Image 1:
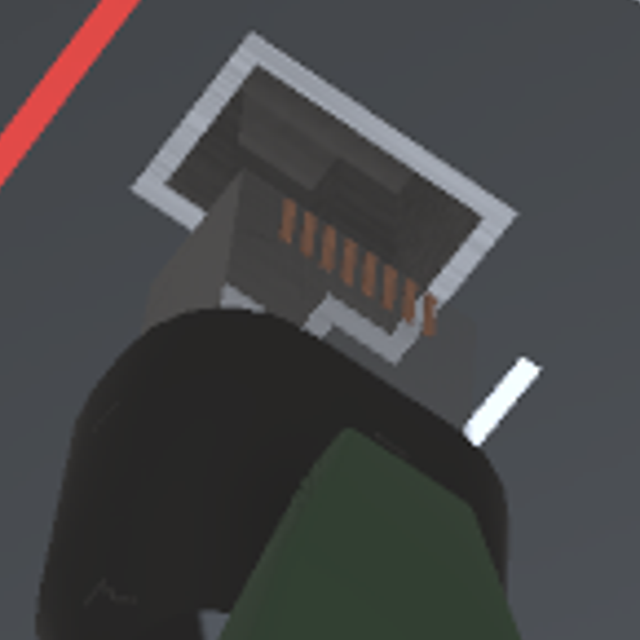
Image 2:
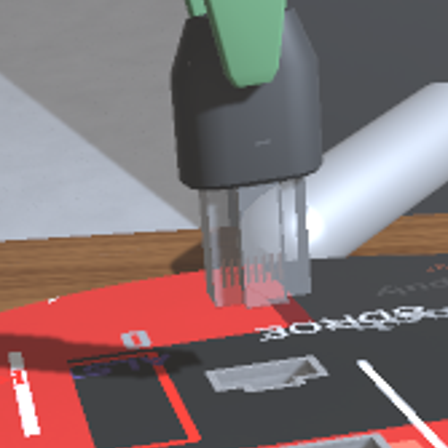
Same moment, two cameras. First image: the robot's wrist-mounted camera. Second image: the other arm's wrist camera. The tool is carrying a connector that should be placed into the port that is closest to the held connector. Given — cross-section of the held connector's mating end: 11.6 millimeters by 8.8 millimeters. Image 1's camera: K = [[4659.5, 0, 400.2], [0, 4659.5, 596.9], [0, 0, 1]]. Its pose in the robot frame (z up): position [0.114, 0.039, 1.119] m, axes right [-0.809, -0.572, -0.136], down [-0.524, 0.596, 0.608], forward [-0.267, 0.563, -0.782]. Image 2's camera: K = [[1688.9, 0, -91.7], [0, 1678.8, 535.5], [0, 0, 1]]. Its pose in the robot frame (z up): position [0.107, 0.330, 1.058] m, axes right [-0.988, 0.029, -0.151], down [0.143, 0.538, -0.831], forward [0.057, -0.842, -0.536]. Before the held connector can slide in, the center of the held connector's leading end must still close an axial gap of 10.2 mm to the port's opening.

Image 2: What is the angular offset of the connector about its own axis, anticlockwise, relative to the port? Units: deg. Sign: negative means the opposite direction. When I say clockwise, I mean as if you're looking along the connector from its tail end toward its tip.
0.0

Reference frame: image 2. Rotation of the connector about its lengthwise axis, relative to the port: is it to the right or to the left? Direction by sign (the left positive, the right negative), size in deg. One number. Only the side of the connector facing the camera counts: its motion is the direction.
0.0

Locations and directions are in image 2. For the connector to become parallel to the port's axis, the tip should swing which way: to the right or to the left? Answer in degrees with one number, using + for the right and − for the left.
0.8

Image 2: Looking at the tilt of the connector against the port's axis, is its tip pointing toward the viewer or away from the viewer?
away

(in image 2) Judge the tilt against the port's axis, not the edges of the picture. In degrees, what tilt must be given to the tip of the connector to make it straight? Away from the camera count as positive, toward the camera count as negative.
-2.5°
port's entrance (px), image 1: (324, 200)
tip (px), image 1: (314, 301)
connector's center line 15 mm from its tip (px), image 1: (291, 482)
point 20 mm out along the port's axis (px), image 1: (307, 408)
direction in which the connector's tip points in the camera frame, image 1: [0.04, -0.51, 0.86]
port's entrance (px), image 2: (265, 373)
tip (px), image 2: (258, 294)
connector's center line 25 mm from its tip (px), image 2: (244, 91)
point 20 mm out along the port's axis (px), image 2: (252, 216)
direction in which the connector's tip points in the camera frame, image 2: [0.15, 0.90, 0.40]
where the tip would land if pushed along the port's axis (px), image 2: (264, 373)
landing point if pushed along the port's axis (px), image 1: (322, 199)
